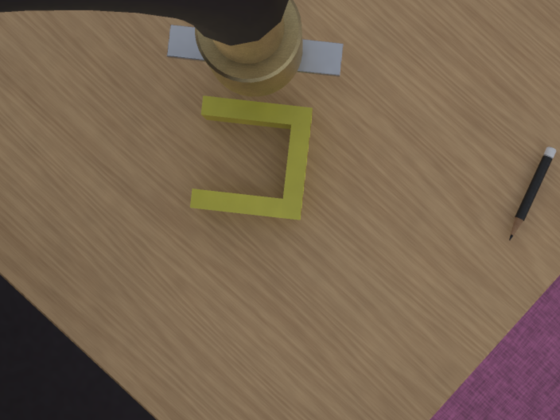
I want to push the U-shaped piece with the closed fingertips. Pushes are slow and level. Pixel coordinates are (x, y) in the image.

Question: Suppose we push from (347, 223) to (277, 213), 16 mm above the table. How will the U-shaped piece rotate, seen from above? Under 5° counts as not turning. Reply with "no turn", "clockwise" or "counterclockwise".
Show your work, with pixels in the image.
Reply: In the image, it goes mostly left.
The center of mass is at (264, 160).
The push's line passes below the center of mass.
Pushing left, below the center of mass, turns it clockwise.
Answer: clockwise
